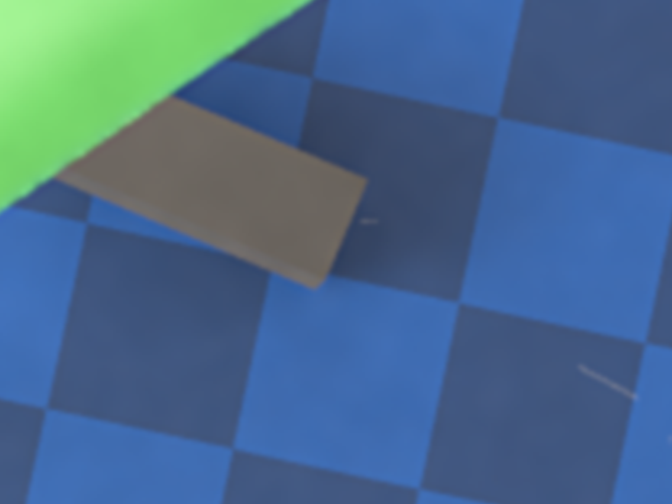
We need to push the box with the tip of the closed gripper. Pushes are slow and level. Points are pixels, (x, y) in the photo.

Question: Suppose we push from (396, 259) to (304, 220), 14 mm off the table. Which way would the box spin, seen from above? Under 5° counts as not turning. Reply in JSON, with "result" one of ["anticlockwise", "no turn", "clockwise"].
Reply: {"result": "no turn"}
